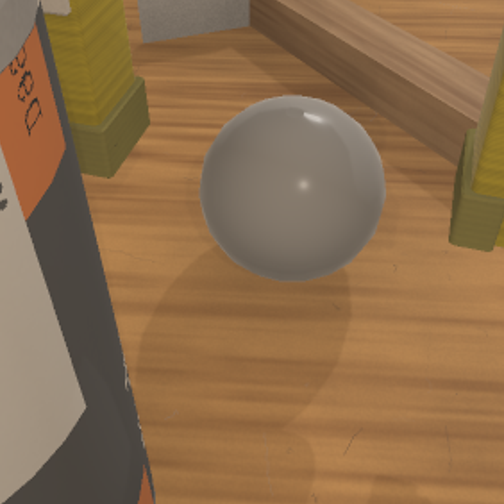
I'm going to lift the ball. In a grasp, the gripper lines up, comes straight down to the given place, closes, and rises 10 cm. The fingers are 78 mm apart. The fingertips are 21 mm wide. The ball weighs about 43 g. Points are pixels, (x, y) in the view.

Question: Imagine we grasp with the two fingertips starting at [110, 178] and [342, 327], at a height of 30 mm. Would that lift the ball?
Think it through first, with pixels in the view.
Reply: Way in: clear.
The fingers overlap it by 7 mm from their tips.
They meet a corner or a slope.
That's too steep for friction to hold.
Answer: No.
